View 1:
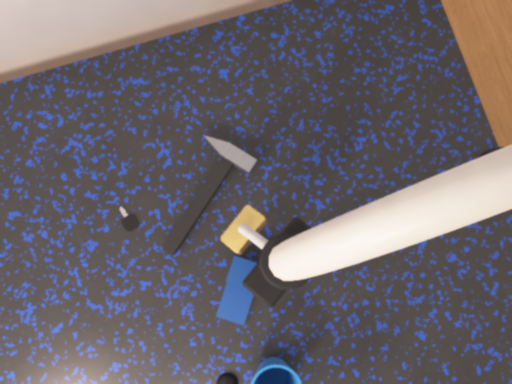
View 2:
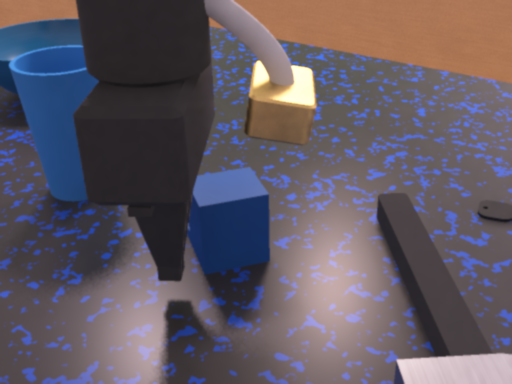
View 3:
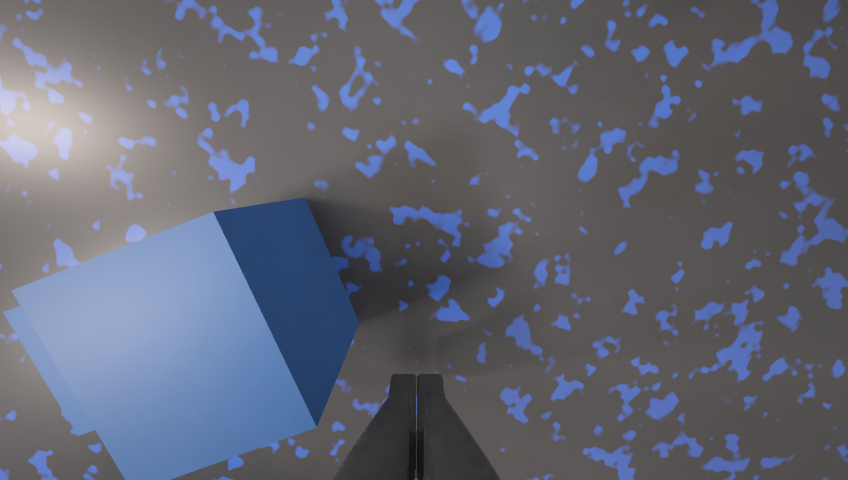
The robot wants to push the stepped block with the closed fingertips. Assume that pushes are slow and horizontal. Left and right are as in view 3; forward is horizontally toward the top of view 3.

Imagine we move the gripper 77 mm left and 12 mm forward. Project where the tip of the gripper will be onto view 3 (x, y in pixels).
(173, 362)

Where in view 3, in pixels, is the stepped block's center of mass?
(213, 318)

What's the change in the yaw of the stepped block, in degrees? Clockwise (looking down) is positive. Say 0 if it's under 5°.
20

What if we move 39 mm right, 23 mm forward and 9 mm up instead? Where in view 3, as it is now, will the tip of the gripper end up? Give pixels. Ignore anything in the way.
(548, 339)
